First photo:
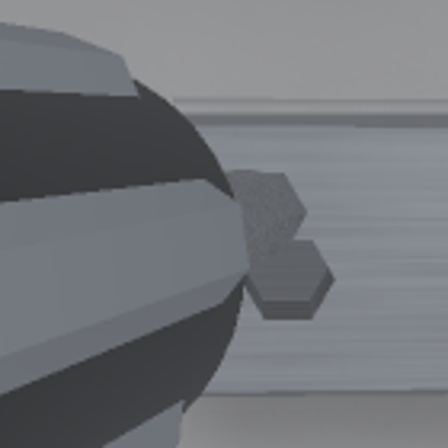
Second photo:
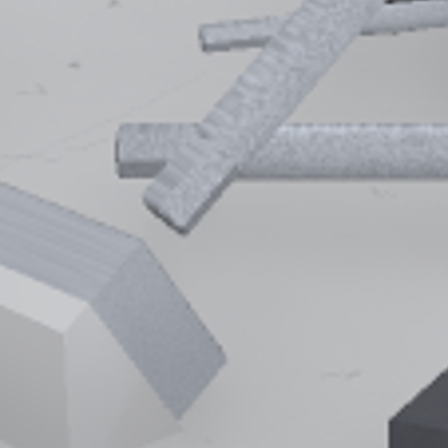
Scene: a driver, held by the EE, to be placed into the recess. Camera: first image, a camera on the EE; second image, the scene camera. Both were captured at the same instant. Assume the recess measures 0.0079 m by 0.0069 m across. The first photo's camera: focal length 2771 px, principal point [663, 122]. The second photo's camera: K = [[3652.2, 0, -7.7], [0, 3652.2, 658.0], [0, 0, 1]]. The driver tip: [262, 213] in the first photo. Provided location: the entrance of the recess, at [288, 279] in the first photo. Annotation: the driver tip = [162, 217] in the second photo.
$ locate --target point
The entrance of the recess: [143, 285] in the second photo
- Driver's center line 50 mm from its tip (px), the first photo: [153, 237]
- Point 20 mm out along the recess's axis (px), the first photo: [291, 324]
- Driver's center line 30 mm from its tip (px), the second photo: [325, 24]
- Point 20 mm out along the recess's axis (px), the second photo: [245, 162]
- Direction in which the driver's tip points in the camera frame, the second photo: [-0.65, 0.76, 0.01]
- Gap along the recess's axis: 0.0061 m
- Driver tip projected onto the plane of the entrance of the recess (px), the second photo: [130, 255]
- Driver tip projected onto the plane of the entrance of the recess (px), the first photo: [262, 202]
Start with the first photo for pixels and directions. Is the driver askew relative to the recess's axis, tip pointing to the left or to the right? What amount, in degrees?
Right, 8.1 degrees
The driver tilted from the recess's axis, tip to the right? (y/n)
Yes
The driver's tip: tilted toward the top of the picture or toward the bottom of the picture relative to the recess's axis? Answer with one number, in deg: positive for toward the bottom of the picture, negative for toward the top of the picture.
+6.8
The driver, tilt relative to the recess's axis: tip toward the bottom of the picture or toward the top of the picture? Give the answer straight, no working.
Down
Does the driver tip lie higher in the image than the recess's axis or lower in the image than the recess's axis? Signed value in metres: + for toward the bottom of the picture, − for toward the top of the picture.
-0.0066
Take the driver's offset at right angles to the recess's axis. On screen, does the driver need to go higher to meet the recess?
No
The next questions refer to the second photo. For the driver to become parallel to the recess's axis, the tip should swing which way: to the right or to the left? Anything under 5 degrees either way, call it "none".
none
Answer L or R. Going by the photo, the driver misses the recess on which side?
L
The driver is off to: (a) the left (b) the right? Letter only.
a
